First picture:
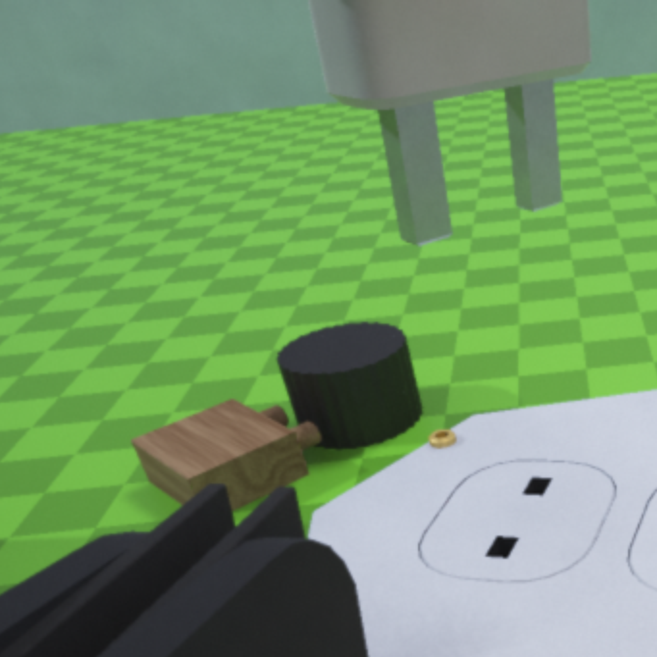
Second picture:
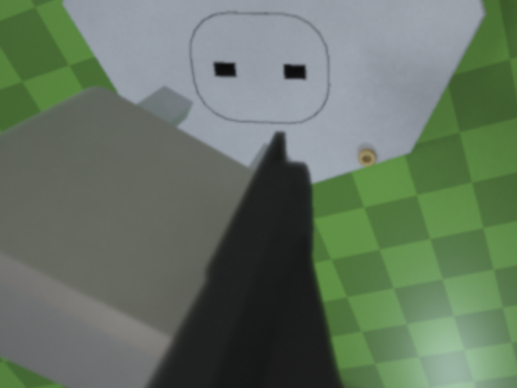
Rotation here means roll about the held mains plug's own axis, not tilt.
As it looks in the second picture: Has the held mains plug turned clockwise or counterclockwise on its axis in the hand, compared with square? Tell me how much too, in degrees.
clockwise, 30°
